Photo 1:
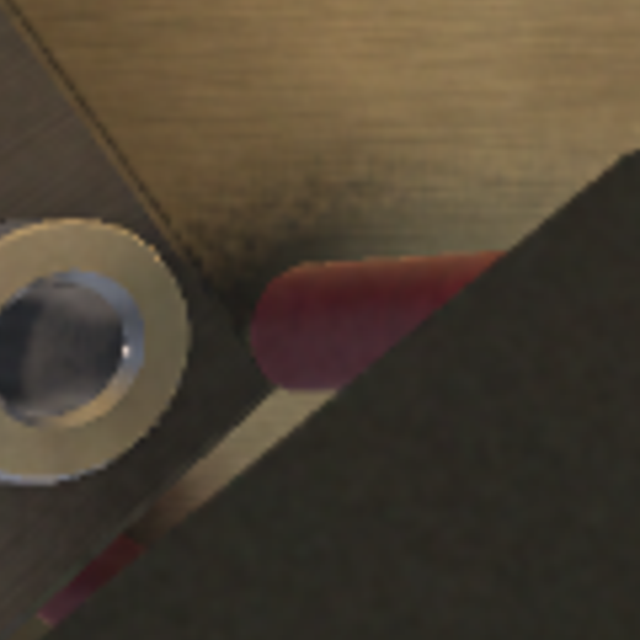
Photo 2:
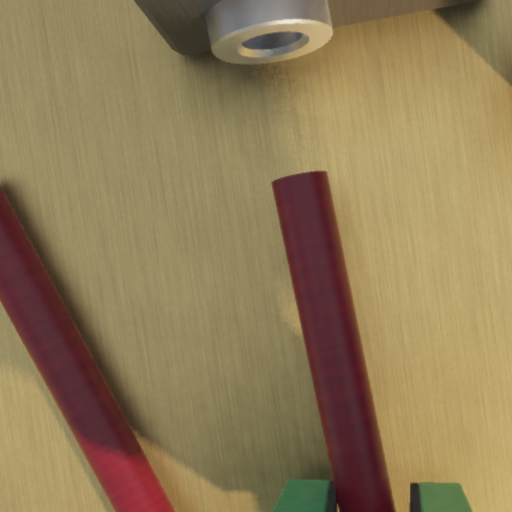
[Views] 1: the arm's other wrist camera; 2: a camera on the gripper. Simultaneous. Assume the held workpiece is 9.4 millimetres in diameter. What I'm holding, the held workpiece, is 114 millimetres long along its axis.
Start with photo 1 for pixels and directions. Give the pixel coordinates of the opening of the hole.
[67, 349]
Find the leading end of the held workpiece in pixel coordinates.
[310, 327]
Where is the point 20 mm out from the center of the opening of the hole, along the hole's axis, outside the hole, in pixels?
[282, 342]
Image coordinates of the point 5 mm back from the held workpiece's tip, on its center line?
[366, 324]
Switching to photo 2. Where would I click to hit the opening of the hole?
[273, 44]
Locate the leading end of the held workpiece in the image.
[299, 177]
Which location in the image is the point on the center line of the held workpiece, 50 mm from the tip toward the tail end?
[360, 473]
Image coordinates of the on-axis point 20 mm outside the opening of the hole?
[296, 168]
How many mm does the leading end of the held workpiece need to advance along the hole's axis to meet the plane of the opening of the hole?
21.2 mm
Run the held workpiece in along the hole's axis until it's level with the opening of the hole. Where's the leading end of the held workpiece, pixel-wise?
[275, 47]
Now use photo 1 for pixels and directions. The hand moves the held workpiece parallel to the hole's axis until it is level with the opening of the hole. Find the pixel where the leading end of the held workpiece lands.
[82, 335]
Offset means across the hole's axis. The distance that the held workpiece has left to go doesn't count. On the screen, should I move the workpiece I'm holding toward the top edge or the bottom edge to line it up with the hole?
bottom
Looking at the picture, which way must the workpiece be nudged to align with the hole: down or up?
Down
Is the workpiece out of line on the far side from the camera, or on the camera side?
On the far side from the camera, 1.0 mm.
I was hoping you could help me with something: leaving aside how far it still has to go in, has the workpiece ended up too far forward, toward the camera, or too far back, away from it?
back
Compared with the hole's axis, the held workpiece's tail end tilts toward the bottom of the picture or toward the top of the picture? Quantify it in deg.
up, 1.4°
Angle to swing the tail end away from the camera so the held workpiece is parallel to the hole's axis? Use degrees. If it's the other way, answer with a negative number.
-0.2
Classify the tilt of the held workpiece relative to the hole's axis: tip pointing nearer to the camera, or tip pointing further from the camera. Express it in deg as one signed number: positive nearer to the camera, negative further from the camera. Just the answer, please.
0.2
